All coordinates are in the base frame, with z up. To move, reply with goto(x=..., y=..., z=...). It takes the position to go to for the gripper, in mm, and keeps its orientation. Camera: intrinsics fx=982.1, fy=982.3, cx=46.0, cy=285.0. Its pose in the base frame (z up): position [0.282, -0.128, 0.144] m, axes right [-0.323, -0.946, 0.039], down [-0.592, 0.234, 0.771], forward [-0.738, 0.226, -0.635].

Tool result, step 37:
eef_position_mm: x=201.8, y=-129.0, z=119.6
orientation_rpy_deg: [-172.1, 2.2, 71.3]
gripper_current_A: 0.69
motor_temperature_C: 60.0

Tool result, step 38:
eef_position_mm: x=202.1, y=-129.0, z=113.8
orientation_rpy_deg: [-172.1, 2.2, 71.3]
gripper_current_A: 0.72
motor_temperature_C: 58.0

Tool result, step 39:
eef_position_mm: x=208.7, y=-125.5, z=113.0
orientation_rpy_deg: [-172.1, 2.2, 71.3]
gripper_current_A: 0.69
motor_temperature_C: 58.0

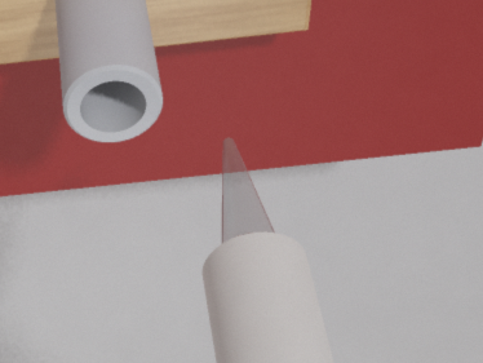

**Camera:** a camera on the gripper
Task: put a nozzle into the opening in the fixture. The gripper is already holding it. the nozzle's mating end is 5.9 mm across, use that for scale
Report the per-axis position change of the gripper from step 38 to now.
x=6.6, y=3.5, z=-0.8
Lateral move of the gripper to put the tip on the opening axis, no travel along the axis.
goto(x=212.5, y=-114.4, z=113.0)
